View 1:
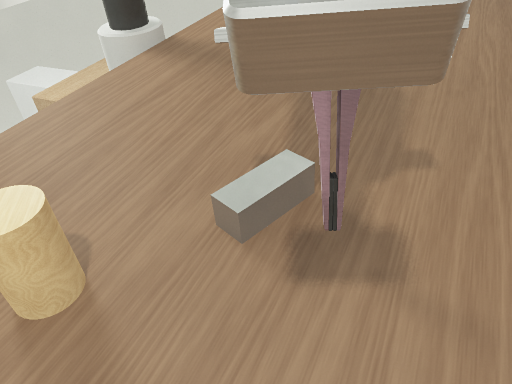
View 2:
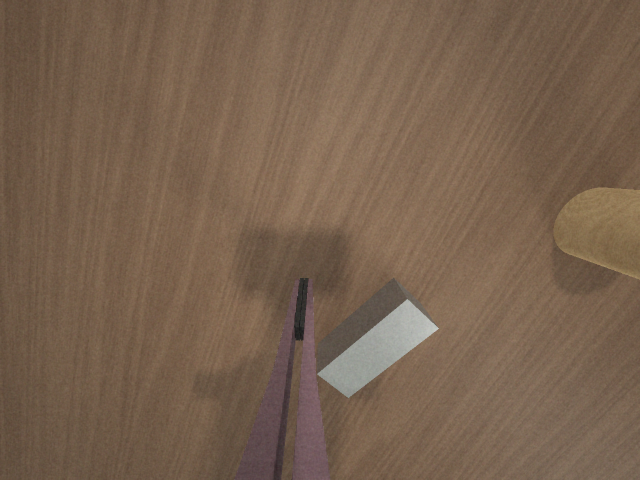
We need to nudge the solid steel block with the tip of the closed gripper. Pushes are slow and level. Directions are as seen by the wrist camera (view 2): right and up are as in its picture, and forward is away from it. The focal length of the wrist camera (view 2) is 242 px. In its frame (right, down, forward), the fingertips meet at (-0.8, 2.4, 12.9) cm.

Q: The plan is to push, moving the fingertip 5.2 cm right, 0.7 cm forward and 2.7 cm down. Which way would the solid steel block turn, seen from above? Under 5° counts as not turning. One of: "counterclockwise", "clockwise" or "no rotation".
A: clockwise
